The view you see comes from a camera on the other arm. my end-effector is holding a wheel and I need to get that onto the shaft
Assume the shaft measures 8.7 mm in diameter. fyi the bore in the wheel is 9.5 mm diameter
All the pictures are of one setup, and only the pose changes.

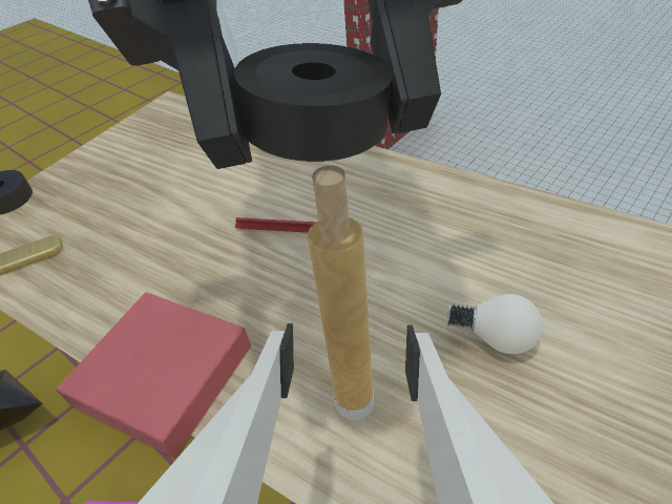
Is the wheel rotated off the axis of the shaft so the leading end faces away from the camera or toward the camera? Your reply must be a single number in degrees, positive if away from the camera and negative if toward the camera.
-3
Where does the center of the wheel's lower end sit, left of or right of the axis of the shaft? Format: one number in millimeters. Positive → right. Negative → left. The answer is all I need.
-2
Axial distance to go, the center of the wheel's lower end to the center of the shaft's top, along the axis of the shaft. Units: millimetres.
17 mm

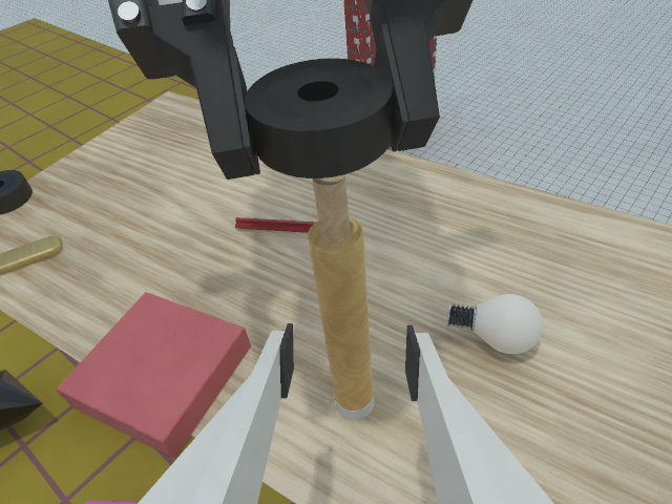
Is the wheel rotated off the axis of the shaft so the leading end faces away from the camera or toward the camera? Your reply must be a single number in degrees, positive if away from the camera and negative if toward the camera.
0
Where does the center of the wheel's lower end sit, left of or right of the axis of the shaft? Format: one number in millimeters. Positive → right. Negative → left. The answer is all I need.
0
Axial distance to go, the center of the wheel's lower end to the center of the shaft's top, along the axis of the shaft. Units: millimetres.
11 mm

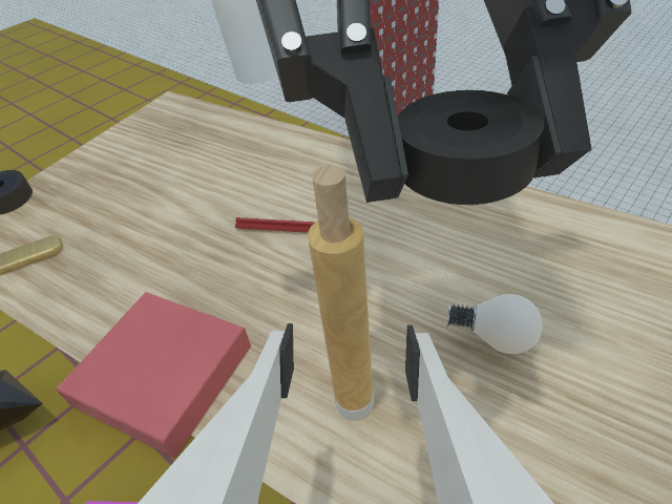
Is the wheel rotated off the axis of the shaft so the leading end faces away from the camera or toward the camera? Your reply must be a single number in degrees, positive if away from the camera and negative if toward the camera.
-3
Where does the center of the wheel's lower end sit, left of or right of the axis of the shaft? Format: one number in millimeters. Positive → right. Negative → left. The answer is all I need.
34
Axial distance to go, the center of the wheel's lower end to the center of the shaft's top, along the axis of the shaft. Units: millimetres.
1 mm

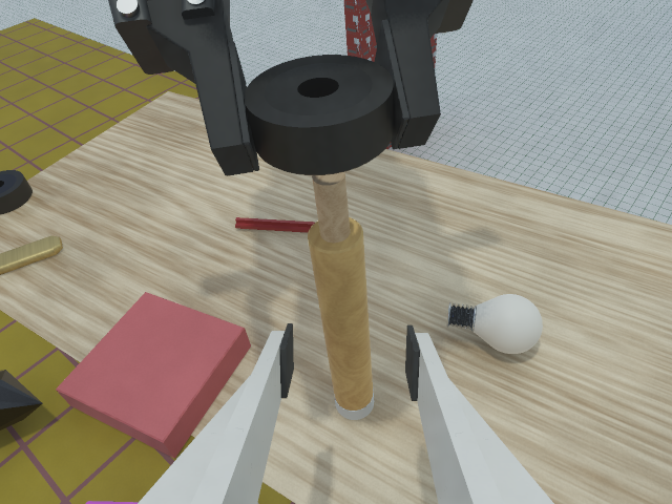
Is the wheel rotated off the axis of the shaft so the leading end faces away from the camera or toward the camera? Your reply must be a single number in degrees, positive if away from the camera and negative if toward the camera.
0
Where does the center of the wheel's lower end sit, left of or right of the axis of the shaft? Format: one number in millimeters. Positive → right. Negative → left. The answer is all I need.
0
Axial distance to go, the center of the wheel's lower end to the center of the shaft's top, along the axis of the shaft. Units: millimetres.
12 mm
